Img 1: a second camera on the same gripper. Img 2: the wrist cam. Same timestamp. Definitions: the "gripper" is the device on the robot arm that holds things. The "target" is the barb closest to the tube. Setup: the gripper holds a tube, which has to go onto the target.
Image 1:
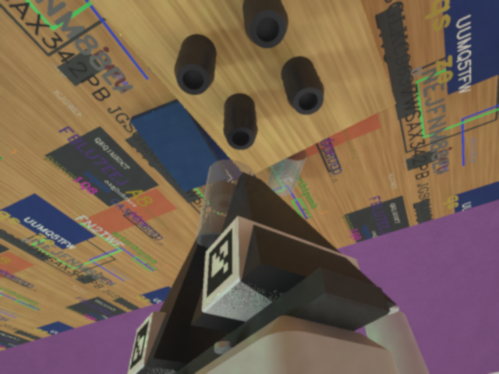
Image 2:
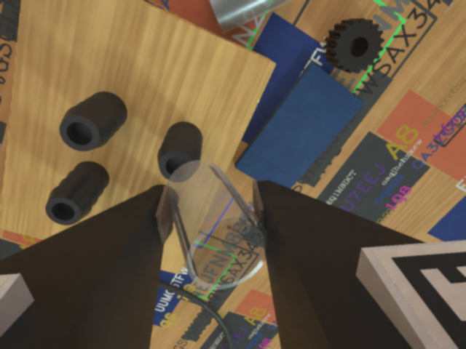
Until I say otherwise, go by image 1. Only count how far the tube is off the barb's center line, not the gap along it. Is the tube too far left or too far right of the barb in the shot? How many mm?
Left, 4.7 mm
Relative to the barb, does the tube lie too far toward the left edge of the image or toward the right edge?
It lies too far toward the left edge.
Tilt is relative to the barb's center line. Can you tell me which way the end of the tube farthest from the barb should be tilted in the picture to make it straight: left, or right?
Right
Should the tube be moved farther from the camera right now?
No
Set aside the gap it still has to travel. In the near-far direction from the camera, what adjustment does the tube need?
Move it nearer the camera.
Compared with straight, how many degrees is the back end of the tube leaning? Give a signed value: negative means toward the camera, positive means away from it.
+15°
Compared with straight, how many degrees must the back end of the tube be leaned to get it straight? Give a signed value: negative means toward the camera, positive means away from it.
-15°
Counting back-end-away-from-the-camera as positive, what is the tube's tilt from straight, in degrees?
15 degrees
